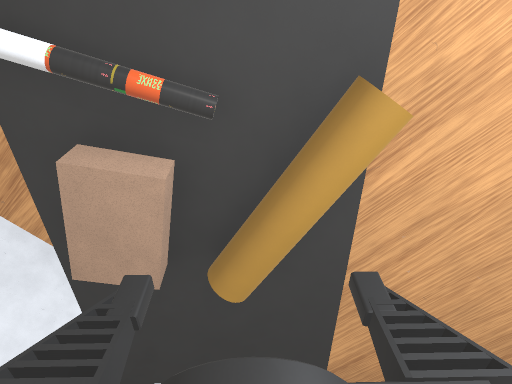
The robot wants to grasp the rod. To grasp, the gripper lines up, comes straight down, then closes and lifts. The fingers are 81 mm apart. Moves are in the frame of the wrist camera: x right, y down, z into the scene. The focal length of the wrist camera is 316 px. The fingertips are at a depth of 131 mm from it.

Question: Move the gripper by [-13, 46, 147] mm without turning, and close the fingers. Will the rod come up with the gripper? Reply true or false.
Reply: false

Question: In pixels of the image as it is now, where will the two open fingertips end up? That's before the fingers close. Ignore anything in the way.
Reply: [192, 286] and [284, 284]

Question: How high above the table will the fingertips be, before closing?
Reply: 17 mm

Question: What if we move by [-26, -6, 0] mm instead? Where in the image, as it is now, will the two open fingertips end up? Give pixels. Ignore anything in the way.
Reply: [89, 266] and [286, 263]

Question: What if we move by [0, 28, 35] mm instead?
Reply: [175, 315] and [329, 312]
